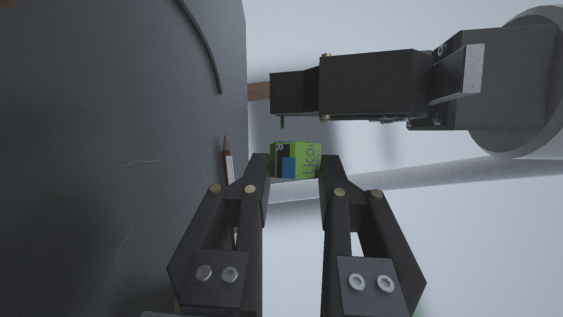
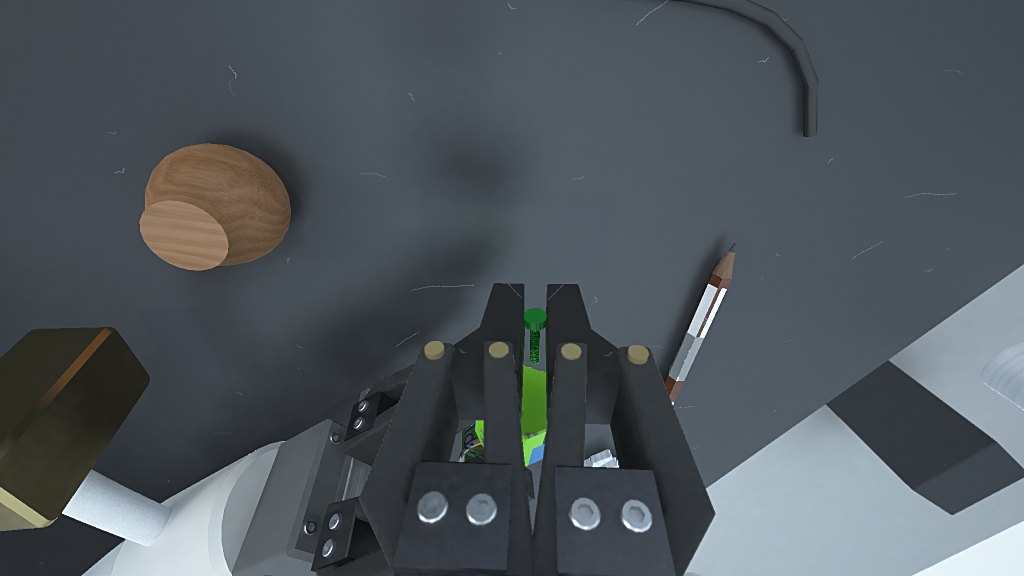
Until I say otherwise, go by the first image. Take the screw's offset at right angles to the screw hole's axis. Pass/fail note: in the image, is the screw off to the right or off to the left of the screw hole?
Off to the left
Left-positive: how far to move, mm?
-12.7 mm
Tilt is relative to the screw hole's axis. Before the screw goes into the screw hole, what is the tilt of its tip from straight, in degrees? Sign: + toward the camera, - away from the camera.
-8°
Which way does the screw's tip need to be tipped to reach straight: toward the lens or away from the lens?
Toward the lens, by 8°.
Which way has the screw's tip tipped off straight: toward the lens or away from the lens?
Away from the lens, by 8°.
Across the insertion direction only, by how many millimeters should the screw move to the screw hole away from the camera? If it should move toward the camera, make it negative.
-5.2 mm
